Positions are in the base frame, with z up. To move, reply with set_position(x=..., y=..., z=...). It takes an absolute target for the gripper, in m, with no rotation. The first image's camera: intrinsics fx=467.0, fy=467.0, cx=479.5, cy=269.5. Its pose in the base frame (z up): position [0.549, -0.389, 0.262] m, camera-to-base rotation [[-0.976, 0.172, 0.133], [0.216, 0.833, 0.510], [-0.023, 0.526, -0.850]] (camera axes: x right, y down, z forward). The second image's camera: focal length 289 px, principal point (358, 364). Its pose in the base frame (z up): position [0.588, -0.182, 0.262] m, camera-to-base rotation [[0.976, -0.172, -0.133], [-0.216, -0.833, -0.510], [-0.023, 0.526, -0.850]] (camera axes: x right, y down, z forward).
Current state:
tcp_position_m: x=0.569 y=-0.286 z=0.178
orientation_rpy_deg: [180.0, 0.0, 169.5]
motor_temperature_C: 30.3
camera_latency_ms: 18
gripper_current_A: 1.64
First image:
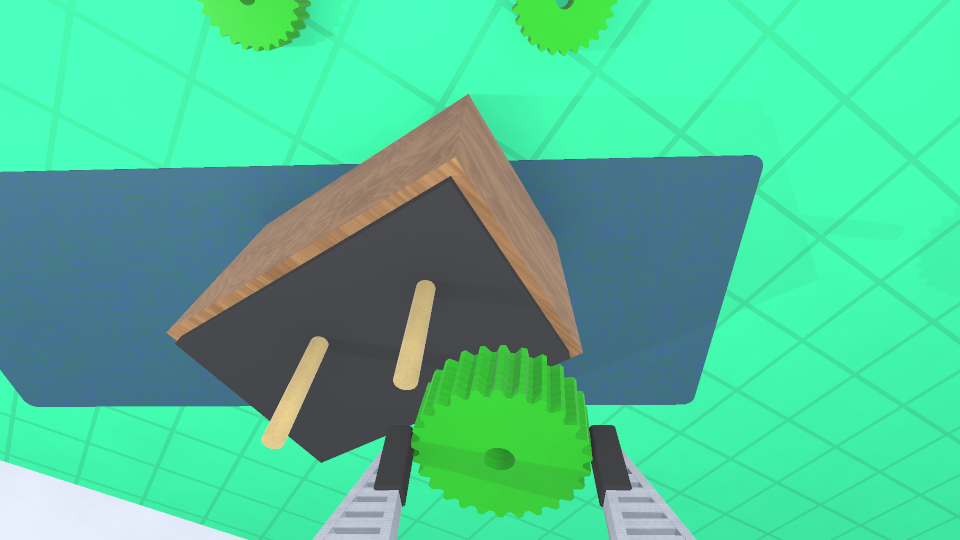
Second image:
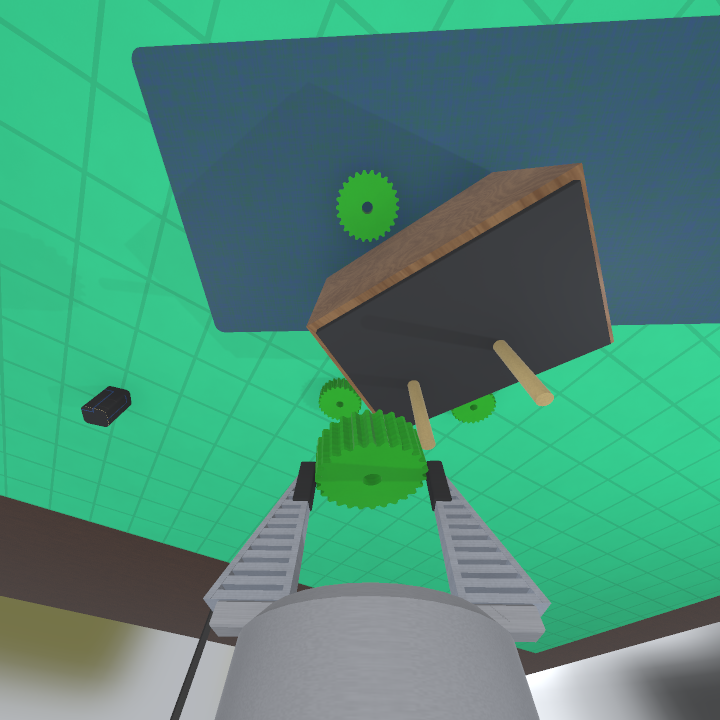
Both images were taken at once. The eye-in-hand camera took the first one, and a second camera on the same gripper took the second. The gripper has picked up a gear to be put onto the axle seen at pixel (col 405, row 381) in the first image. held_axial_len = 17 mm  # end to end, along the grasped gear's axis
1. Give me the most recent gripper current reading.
1.64 A
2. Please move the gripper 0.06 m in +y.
set_position(x=0.569, y=-0.226, z=0.178)
